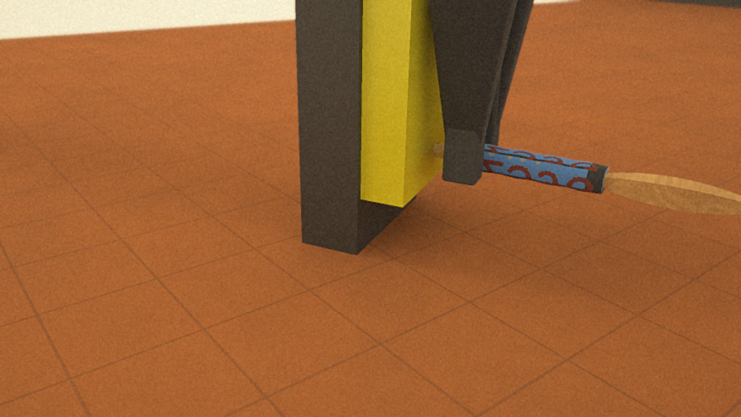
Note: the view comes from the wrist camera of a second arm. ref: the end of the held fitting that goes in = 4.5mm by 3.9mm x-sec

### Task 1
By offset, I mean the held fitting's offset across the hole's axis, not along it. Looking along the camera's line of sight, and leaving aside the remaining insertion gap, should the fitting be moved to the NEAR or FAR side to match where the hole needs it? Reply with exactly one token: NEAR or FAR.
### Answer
FAR

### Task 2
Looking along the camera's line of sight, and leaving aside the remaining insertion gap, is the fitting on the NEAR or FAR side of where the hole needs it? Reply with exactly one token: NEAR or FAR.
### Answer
NEAR

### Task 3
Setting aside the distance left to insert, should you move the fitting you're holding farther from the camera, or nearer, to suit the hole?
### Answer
Farther

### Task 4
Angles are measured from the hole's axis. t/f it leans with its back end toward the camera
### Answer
true

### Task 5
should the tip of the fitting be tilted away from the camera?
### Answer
no

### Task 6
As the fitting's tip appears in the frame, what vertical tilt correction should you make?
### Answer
Tip tilted down
